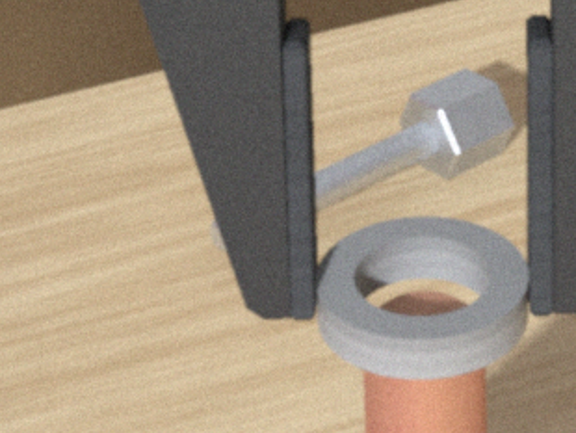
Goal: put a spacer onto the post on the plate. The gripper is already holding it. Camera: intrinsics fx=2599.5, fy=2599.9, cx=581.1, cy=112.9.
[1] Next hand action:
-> It's lined up and straight, so guide it straight on.
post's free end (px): [423, 317]
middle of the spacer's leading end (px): [423, 317]
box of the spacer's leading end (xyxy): [317, 257, 528, 382]
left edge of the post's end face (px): [376, 319]
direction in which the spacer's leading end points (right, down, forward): [-0.01, 0.85, 0.53]
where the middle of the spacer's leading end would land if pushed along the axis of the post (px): [423, 319]
